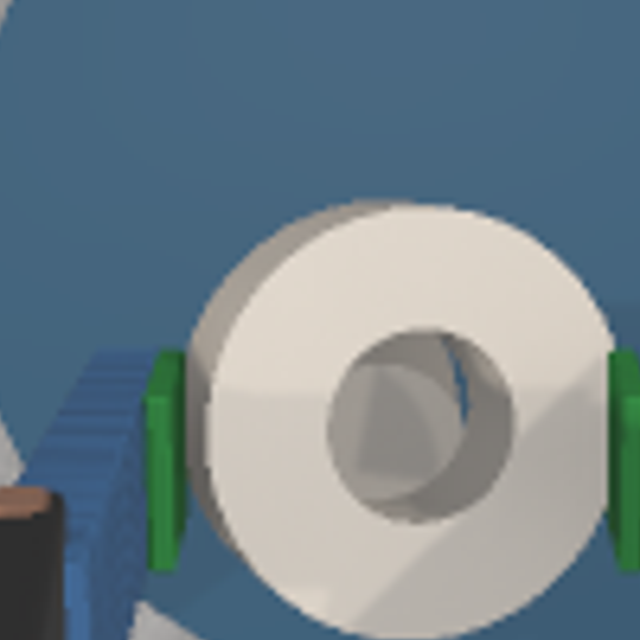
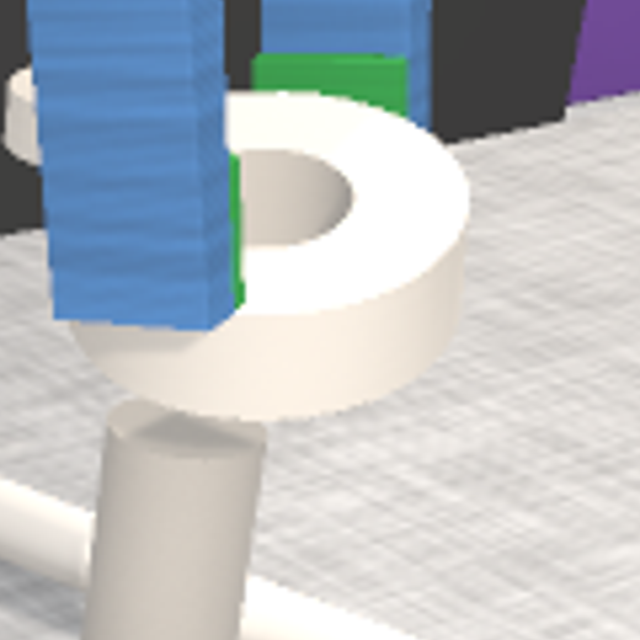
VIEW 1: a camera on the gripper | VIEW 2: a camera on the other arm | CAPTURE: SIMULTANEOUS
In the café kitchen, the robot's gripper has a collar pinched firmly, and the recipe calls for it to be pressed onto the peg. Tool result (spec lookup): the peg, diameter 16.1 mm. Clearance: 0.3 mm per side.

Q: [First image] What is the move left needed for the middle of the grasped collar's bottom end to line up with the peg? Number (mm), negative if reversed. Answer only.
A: 0.0
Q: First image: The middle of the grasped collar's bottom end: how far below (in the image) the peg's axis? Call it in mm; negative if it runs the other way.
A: -5.9
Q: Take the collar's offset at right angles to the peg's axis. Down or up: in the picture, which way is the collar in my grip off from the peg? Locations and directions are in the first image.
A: up
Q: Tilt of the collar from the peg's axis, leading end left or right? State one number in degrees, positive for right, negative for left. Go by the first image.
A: -17
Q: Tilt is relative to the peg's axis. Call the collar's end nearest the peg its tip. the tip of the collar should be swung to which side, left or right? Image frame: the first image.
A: right
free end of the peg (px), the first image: x=382, y=446
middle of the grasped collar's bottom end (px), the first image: x=380, y=407
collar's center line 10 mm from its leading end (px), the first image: x=413, y=423
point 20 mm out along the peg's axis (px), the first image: x=381, y=483
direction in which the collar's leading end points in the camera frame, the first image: [-0.29, -0.10, 0.95]
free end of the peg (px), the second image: x=186, y=426
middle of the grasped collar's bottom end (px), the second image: x=260, y=303
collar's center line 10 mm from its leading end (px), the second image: x=262, y=218
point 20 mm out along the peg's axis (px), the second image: x=211, y=239
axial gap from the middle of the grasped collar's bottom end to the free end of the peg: 14.8 mm
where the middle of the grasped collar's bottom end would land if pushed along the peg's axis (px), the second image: x=241, y=441
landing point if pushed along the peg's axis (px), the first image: x=382, y=385
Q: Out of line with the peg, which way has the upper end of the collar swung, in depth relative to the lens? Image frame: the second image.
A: Toward the lens
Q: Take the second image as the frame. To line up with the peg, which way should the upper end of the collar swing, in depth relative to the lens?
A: Away from the lens
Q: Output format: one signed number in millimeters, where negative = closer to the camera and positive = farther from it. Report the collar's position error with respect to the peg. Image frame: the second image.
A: -2.2
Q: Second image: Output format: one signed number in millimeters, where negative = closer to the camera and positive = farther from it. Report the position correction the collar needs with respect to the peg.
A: 2.2
